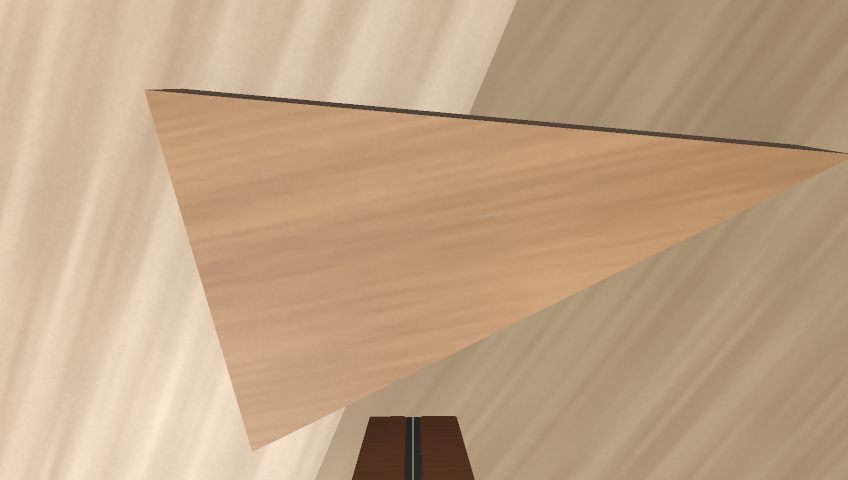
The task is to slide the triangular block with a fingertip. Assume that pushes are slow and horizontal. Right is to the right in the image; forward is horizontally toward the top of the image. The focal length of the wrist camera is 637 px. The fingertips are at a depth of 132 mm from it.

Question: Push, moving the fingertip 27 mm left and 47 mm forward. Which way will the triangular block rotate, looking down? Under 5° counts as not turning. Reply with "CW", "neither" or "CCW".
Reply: CW
